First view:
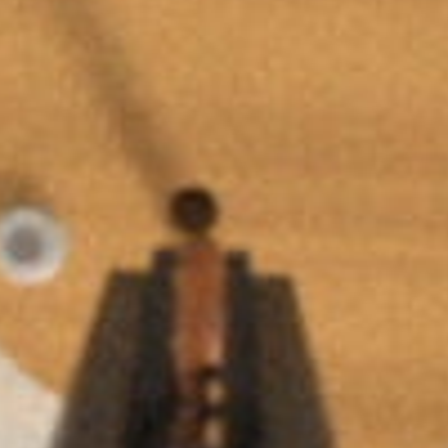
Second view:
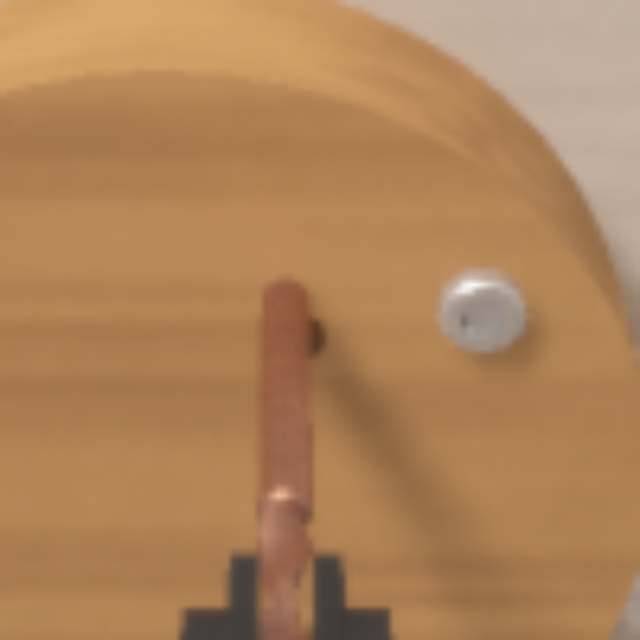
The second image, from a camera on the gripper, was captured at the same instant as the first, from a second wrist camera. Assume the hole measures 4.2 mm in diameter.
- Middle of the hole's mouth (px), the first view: [193, 210]
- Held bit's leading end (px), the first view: [201, 256]
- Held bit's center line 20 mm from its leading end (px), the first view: [199, 317]
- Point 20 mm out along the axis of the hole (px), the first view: [189, 272]
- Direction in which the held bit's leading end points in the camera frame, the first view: [-0.02, -0.12, 0.99]
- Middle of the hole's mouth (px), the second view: [296, 337]
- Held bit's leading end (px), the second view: [285, 296]
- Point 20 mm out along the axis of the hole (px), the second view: [298, 522]
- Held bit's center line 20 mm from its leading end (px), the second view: [285, 483]
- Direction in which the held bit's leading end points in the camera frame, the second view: [0.00, -0.43, 0.90]
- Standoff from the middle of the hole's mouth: 0 mm
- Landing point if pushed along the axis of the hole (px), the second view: [285, 294]
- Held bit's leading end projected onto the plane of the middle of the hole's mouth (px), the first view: [201, 255]
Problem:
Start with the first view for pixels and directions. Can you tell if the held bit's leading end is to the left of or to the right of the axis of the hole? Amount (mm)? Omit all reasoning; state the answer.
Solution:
1 mm right
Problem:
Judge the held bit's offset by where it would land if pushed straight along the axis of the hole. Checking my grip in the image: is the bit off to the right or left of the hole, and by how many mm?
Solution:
Right, 1 mm
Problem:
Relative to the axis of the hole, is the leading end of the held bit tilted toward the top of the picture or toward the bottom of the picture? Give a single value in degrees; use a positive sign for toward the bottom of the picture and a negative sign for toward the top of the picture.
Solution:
1
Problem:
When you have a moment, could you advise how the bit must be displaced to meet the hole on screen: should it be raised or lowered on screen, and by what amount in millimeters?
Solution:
Raised, 4 mm
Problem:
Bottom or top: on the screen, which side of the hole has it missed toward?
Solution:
bottom
